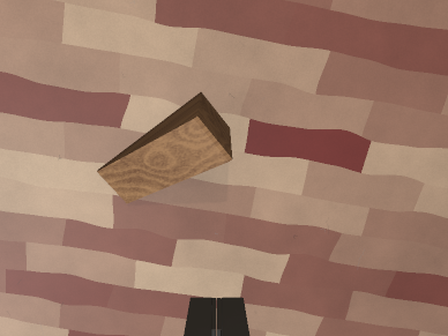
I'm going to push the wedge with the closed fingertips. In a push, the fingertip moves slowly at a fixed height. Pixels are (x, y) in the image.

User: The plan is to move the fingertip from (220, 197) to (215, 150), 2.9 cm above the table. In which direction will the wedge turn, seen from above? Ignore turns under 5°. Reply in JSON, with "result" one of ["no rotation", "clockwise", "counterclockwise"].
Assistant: {"result": "counterclockwise"}

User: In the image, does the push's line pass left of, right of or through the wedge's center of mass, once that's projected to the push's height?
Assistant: Right of it

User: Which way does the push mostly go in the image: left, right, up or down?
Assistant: up
